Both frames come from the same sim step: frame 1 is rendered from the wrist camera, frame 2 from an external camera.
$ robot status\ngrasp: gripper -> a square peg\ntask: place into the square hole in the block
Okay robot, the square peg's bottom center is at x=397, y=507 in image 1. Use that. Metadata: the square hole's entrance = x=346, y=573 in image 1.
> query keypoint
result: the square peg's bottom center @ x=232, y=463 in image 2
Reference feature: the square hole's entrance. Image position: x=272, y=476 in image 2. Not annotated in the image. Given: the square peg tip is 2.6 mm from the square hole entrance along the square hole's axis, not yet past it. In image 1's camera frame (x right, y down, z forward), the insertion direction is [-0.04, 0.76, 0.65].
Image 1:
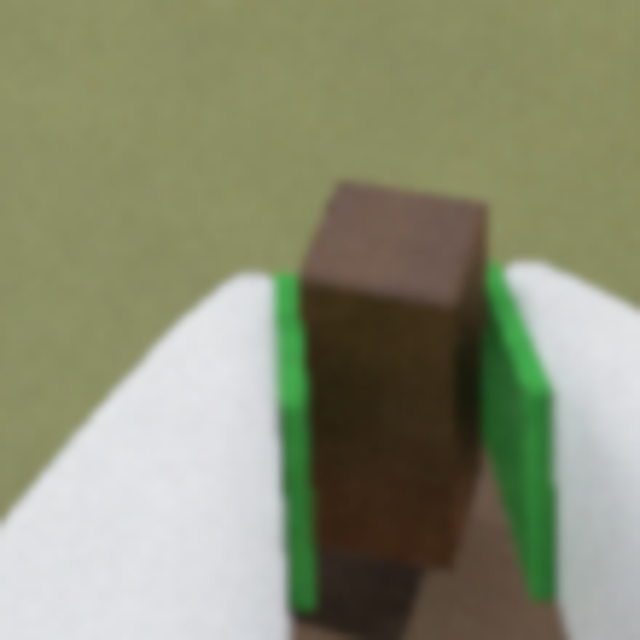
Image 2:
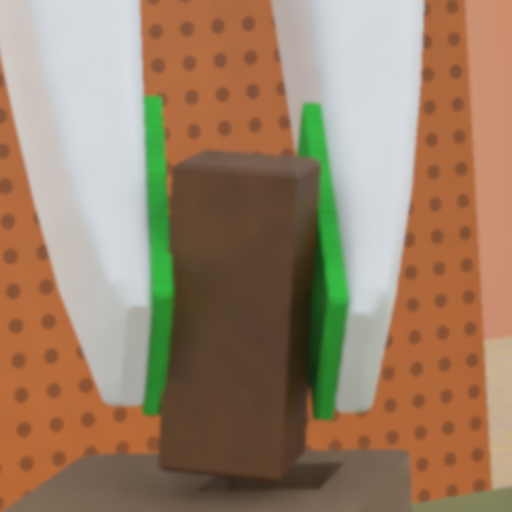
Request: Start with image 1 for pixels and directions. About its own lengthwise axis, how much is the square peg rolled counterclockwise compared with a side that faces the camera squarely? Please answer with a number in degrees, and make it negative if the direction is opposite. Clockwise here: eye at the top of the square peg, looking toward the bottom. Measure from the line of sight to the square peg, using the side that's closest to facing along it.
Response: -14
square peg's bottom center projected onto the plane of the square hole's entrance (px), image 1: x=393, y=528
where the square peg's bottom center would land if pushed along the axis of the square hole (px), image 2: x=234, y=490
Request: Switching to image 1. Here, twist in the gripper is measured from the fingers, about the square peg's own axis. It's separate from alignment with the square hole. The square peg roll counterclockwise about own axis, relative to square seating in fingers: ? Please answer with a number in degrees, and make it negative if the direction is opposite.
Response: -18
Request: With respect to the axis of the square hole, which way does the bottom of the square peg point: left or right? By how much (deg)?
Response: right, 7°
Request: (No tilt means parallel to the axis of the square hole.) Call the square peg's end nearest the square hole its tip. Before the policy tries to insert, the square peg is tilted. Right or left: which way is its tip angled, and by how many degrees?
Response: Right, 7 degrees
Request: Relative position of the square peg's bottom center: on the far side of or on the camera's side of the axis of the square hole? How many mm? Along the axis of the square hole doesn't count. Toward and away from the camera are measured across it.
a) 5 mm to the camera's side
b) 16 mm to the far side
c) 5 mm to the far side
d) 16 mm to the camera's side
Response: c
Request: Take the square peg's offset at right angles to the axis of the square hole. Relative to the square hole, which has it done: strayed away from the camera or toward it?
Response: away
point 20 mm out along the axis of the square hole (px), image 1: x=372, y=403
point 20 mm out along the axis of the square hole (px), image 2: x=259, y=270
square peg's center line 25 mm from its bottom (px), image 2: x=246, y=201
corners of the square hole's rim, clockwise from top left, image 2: x=196, y=491, x=227, y=464, x=345, y=462, x=319, y=489
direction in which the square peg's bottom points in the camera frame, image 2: [-0.05, 0.99, 0.16]
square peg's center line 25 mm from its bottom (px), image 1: x=394, y=275
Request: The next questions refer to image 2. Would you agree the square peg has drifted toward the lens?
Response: Yes
